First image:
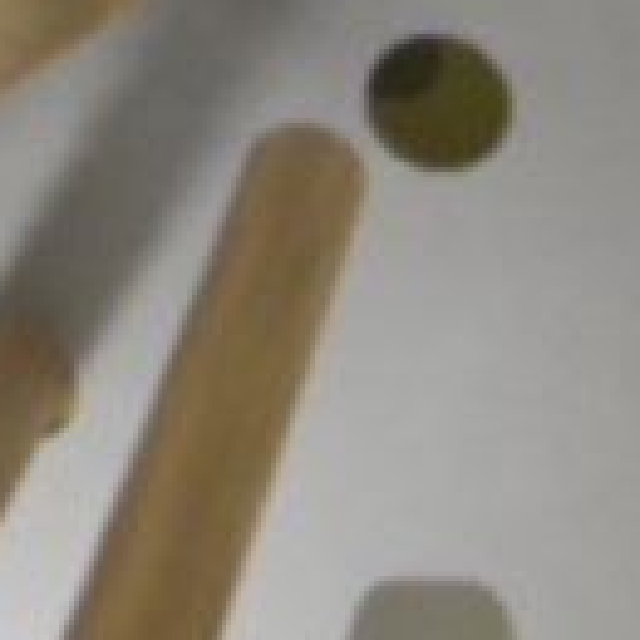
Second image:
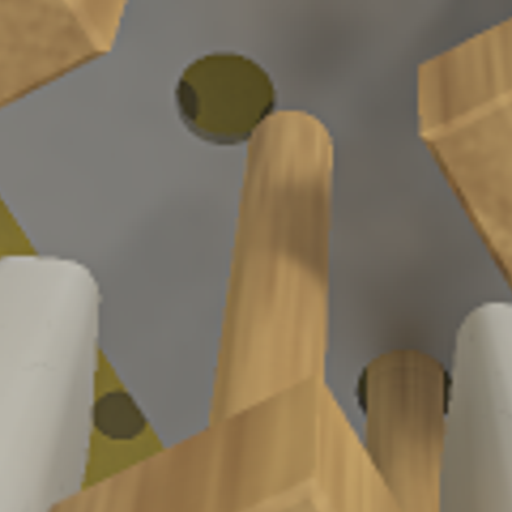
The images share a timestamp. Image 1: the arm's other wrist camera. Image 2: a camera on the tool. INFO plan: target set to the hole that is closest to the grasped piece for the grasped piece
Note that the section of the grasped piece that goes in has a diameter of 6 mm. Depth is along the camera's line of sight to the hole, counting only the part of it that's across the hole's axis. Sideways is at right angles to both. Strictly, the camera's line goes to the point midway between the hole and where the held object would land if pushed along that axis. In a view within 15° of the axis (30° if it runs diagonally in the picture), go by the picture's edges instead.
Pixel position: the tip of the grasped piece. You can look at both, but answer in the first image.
(305, 177)

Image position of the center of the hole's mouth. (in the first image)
(438, 103)

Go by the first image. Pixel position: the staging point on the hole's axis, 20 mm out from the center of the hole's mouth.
(380, 256)

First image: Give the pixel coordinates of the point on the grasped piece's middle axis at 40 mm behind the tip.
(147, 621)

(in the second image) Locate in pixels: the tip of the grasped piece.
(290, 150)

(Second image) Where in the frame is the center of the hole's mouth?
(225, 99)

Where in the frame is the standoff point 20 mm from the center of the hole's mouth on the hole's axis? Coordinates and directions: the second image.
(206, 210)

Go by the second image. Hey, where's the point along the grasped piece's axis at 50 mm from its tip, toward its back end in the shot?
(262, 458)

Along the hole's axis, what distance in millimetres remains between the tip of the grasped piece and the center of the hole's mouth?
9.4 mm

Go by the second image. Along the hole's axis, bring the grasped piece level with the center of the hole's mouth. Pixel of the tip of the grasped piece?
(294, 101)

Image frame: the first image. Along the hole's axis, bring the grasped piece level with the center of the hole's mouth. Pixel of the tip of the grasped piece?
(335, 109)

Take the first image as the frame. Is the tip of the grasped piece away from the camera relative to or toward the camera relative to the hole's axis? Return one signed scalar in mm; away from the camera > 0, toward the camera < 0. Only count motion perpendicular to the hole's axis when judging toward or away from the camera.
2.4

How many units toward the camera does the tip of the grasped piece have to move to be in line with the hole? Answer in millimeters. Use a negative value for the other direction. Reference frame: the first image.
2.4

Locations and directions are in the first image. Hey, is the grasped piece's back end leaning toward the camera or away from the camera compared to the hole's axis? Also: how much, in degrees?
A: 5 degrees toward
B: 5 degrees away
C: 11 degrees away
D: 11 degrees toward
B

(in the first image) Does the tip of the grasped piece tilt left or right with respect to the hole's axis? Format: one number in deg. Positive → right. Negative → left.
-2

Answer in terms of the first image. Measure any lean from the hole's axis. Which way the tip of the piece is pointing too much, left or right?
It points too much to the left.

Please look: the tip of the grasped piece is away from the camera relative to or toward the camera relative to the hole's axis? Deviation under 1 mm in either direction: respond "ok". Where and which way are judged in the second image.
ok

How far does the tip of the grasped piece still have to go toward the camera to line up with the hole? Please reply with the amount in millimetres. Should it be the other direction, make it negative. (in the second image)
-0.6
